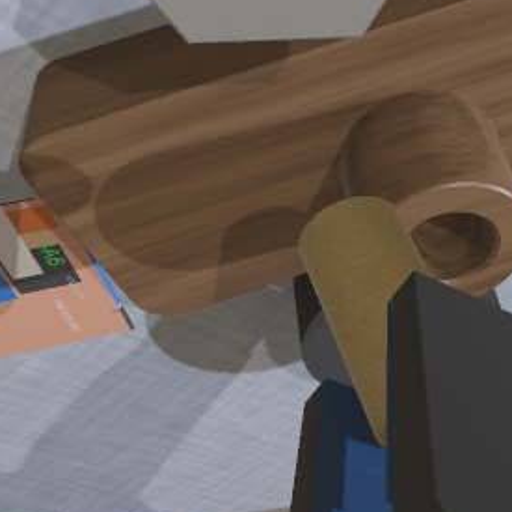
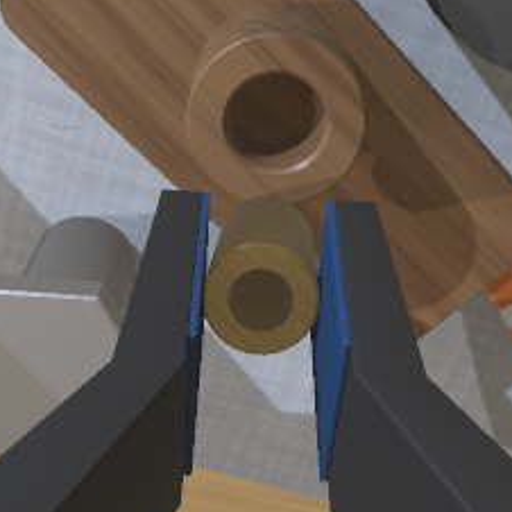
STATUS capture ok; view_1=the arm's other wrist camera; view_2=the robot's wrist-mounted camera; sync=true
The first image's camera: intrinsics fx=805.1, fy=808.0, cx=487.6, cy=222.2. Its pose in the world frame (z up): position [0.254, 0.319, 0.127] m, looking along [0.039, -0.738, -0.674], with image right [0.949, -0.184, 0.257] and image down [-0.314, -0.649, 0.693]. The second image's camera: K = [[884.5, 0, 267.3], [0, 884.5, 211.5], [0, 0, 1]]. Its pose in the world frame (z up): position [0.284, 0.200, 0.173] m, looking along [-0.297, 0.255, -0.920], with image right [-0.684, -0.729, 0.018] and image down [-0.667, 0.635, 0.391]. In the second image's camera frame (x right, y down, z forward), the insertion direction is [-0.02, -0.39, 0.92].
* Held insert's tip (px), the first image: (349, 234)
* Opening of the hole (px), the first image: (449, 250)
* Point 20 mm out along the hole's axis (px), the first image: (481, 354)
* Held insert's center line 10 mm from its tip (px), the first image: (375, 288)
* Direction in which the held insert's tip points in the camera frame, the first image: [-0.43, -0.70, 0.57]
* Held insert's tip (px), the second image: (265, 242)
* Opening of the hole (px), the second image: (276, 123)
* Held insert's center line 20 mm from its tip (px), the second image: (262, 277)
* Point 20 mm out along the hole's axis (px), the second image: (280, 169)
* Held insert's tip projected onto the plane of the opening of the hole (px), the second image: (265, 233)
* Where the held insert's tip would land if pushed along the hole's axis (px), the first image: (346, 217)
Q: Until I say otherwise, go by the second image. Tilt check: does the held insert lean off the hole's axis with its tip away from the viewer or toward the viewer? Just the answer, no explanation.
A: Away
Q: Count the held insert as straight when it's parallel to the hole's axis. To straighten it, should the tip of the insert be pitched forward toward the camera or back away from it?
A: The tip should be pitched forward toward the camera.
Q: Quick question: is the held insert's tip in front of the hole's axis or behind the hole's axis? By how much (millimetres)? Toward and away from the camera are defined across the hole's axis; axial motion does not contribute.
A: 18.1 mm behind
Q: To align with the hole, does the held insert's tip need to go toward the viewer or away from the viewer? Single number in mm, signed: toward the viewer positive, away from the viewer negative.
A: 18.1
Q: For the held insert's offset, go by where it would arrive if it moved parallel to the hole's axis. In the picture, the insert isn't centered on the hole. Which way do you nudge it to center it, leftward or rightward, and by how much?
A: Rightward, 2.8 mm
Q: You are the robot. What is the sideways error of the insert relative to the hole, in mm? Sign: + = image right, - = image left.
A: -2.8 mm
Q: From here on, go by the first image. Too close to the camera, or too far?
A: Too close.
